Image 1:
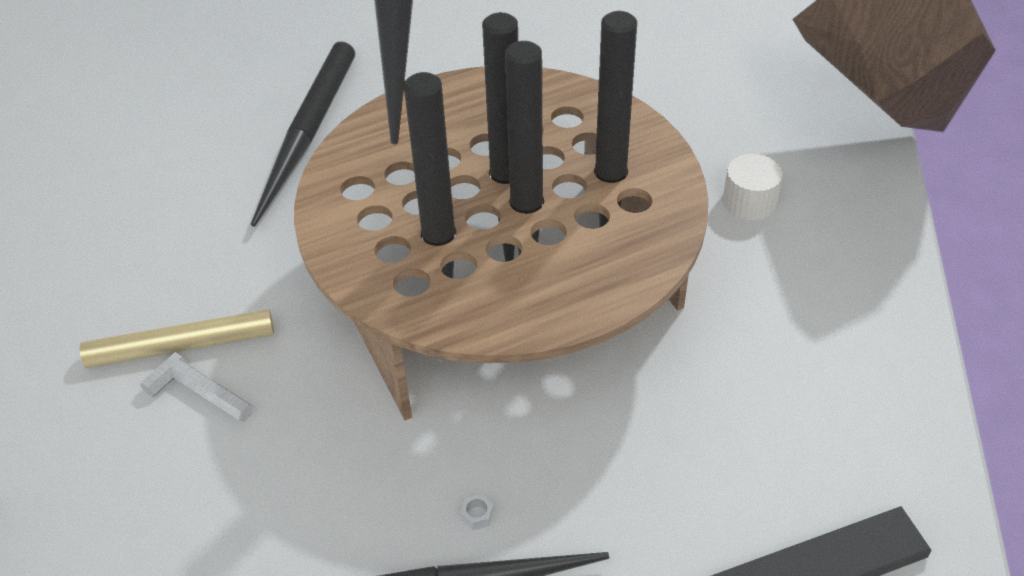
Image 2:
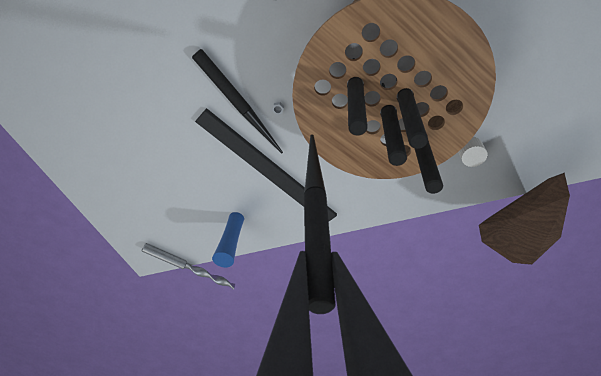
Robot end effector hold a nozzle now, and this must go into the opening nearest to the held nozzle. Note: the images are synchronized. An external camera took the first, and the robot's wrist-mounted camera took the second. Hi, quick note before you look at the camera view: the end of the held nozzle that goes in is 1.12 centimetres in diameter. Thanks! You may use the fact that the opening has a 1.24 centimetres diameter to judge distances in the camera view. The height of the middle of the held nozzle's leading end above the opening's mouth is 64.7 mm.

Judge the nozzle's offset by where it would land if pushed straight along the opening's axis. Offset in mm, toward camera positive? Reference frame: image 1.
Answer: 5 mm

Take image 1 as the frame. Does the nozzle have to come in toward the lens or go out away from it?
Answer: out

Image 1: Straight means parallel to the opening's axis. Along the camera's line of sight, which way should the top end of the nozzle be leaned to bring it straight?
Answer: Toward the camera

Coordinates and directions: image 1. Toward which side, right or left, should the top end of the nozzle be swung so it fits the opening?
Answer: left

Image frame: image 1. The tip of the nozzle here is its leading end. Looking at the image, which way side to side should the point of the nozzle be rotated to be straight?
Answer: Right
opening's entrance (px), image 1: (411, 282)
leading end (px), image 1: (394, 142)
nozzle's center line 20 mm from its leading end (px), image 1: (394, 82)
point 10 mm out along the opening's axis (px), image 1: (408, 261)
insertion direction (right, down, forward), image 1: [0.02, 0.66, 0.75]
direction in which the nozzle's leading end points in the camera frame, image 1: [-0.07, 0.70, 0.71]
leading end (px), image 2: (312, 135)
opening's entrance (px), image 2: (322, 87)
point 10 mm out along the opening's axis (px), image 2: (322, 93)
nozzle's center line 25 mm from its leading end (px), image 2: (313, 160)
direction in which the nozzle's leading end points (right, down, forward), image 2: [-0.01, -0.65, 0.76]
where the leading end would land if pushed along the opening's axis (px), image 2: (317, 91)
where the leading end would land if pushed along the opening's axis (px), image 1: (415, 293)
